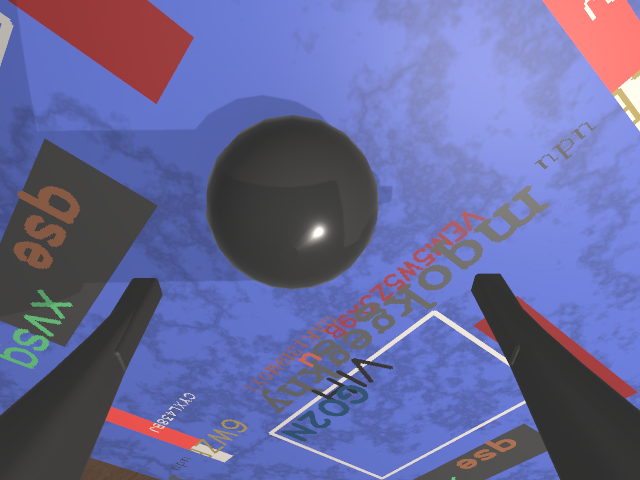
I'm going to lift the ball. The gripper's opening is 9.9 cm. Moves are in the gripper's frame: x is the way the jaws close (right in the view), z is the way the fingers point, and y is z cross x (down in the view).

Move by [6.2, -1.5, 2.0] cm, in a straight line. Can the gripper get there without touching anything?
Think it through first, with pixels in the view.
Path of the gripper's tip: [317, 284] to [498, 209]
Height above the table: 7.1 cm to 5.0 cm
After 3.0 cm, a finger hits the ball at [247, 247].
Answer: No
